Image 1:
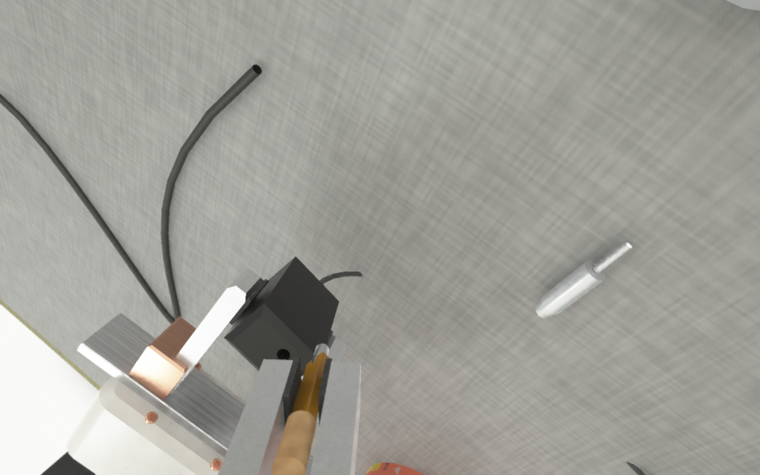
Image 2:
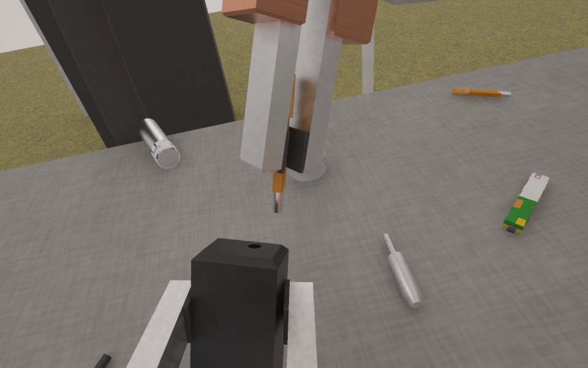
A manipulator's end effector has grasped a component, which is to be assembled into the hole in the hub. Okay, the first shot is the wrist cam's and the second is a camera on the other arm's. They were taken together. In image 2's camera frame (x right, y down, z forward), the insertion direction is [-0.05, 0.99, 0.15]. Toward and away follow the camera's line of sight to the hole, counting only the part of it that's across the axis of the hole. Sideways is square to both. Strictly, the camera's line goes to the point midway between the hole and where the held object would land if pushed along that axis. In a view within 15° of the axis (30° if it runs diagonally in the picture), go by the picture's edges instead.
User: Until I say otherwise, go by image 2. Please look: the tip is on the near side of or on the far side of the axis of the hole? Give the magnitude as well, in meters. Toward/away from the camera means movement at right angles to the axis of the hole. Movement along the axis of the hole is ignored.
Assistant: 0.015 m to the far side

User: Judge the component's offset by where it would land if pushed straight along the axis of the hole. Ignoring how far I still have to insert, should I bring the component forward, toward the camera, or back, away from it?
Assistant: I should bring it forward.
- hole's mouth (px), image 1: (283, 354)
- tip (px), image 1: (322, 348)
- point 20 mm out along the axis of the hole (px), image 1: (267, 388)
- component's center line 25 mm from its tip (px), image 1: (309, 395)
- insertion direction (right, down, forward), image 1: [0.03, -0.27, 0.96]
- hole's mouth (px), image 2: (254, 246)
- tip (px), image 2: (277, 212)
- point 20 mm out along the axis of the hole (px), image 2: (256, 189)
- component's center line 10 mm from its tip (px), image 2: (279, 186)
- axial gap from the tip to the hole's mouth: 0.009 m
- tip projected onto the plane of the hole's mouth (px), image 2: (276, 234)
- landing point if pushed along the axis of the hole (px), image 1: (326, 335)
